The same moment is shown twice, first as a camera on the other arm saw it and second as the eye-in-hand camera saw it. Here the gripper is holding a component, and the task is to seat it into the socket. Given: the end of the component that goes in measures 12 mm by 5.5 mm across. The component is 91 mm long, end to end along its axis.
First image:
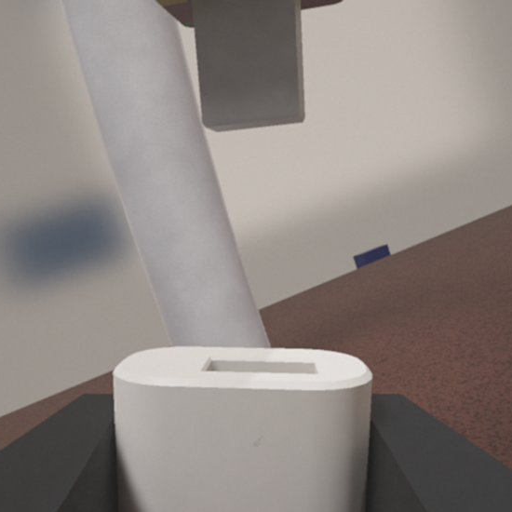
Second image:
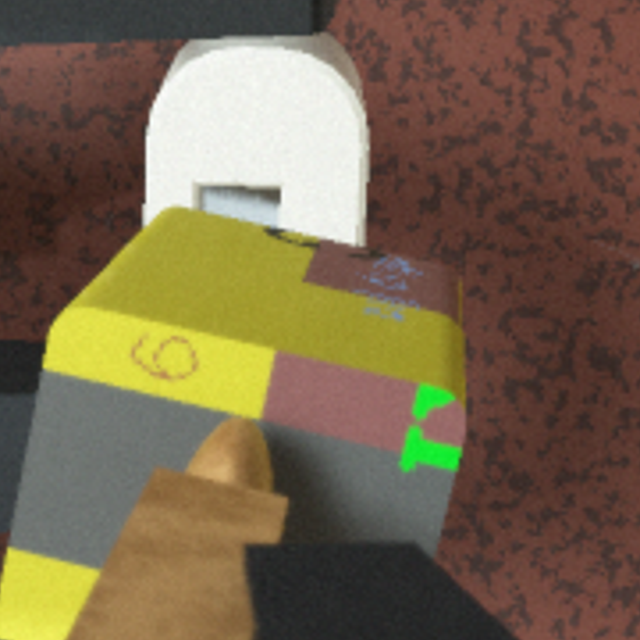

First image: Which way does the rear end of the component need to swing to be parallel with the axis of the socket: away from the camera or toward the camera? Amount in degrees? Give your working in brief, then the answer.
If it were straight, the component would be seen about 102° from end-on
It's seen about 98° from end-on
Its rear end leans 102 - 98 = 4° toward the camera, so its tip points away from the camera
Final answer: Away, 4 degrees
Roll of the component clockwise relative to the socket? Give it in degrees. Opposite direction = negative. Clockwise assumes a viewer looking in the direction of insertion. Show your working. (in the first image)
Across its tip, its midline runs from (211, 130) to (300, 119)
Matched to the socket, that would run from (209, 129) to (300, 120)
So it's rolled about 10° clockwise
Final answer: 10
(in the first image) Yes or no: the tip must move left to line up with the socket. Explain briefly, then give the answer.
Tip at (254, 125), socket at (262, 364)
Gap along the axis ≈ 29.5 mm
Pushed straight in, it lands at (252, 355)
Its miss has a component of 10.0 px left
Scale that way ≈ 7.69 px/mm
Offset = 10.0 / 7.69 = 1.3 mm
Final answer: No
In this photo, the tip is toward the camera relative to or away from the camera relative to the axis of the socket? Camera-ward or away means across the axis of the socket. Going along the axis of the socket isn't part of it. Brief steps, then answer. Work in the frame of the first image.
The first image: tip at (254, 125), socket at (262, 364)
The second image: tip at (290, 350), socket at (236, 265)
Let g be the gap along the axis, d the offset away from the first image's camera, and s the offset to the right in the first image
s ≈ -1.3 mm
In the first image it looks 29.8 mm out along the axis: 0.97 g + 0.24 d = 29.8
In the second image it looks 4.8 mm across the axis (right is positive): 0.99 d + 0.15 s = 4.8
Solving: g = 29.5 mm, d = 5.0 mm
Final answer: Away
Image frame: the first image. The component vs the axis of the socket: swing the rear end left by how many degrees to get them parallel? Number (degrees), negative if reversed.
-5
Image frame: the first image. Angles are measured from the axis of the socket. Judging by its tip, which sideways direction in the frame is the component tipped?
Right
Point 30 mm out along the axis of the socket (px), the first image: (265, 110)
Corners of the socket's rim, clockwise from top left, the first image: (211, 357), (315, 359), (319, 373), (203, 370)
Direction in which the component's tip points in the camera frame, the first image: [0.07, 0.97, 0.24]
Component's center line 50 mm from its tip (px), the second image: (210, 577)
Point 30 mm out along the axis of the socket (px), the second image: (220, 369)
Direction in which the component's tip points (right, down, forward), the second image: [0.16, -0.20, 0.97]
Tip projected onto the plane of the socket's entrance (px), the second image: (294, 250)
